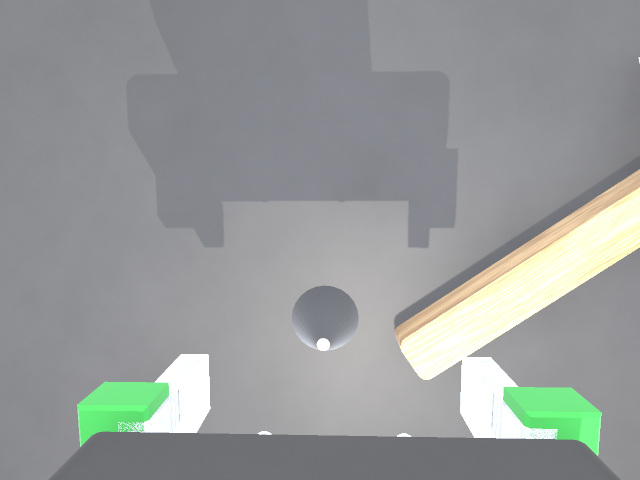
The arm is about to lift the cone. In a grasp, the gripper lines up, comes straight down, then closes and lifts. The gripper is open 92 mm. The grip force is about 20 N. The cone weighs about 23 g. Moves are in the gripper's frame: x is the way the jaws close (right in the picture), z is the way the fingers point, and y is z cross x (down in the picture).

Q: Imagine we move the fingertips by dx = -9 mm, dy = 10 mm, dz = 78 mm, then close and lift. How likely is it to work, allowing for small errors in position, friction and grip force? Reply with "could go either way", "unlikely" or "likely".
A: likely
